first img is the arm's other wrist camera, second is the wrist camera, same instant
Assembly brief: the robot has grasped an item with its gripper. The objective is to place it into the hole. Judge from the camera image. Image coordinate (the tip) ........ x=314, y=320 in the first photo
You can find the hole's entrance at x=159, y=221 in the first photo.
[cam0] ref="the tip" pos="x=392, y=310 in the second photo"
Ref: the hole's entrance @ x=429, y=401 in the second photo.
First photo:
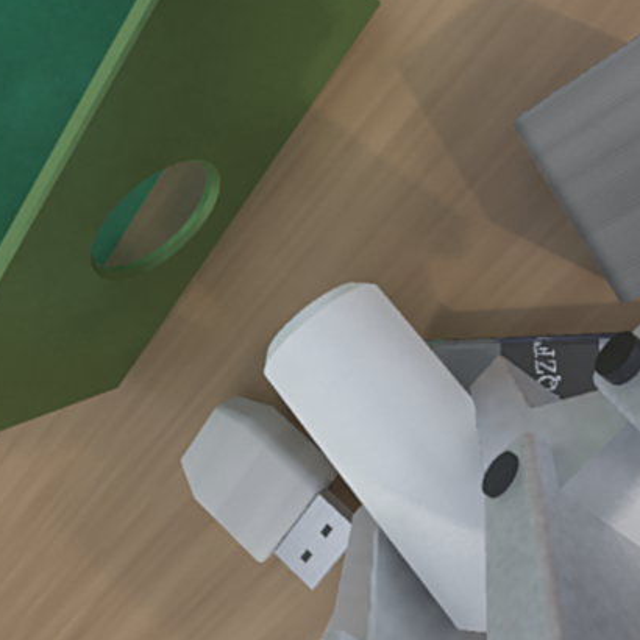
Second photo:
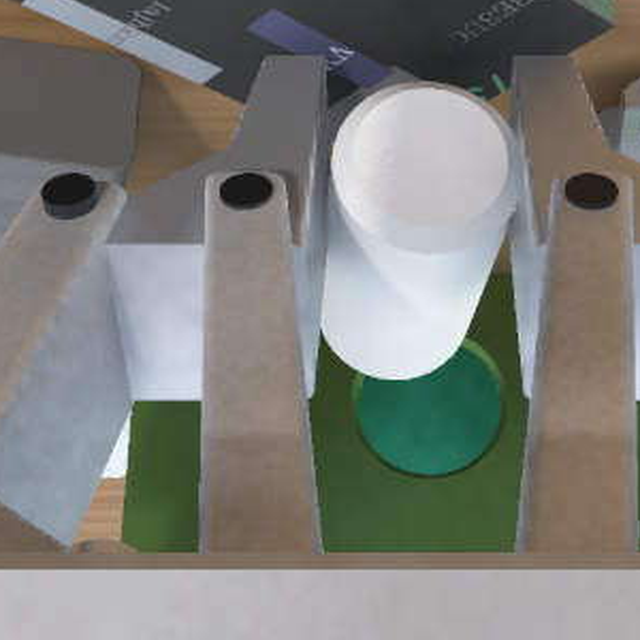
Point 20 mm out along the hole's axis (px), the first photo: x=257, y=318
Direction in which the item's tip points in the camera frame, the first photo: [-0.63, -0.74, 0.24]
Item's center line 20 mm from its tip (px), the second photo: x=408, y=246
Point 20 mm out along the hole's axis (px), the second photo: x=430, y=343
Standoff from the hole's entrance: 25.8 mm
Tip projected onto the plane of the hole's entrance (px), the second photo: x=395, y=389
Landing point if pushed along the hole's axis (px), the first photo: x=185, y=196
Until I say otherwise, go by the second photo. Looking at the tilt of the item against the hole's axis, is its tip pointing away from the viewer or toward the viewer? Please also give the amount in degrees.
4° away
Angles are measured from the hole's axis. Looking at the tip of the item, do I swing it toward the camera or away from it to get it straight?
Toward
